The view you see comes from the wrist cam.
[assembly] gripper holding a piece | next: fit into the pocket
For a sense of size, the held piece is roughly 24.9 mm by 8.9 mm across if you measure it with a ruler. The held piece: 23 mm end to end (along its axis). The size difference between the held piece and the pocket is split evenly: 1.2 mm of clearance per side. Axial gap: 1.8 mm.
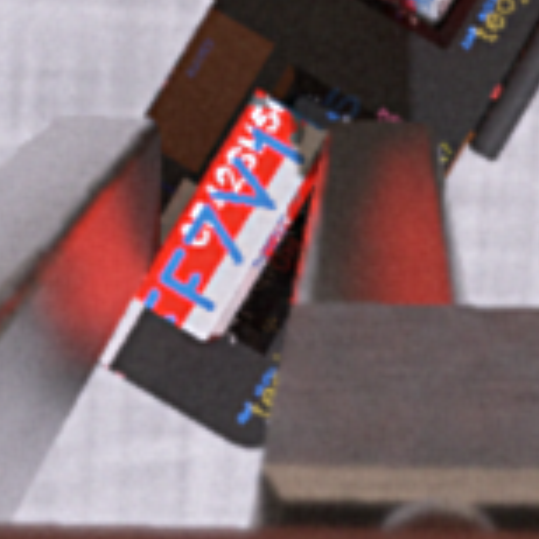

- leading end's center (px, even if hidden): [242, 227]
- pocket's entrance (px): [277, 208]
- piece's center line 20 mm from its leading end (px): [232, 215]
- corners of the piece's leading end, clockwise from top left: [266, 122], [325, 157], [217, 334], [158, 298]
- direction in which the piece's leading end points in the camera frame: [-0.02, 0.09, 1.00]
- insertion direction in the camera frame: [0.01, 0.06, 1.00]
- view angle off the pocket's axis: 4.2°
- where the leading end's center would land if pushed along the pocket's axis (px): [243, 228]

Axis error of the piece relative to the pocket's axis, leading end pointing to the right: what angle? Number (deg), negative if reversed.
-1.8

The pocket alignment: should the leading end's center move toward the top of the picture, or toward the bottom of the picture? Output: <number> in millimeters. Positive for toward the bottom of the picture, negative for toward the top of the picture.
-2.3

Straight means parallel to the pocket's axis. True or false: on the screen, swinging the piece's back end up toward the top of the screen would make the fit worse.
True

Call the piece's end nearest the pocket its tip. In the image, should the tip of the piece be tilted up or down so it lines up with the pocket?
up

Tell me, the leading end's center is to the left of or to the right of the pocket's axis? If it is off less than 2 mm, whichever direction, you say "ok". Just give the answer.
left

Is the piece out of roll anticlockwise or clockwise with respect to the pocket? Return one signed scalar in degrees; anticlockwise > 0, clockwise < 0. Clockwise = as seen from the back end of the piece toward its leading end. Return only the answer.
-0.3

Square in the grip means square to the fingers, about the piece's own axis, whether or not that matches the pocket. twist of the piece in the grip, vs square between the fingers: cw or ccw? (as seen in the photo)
cw
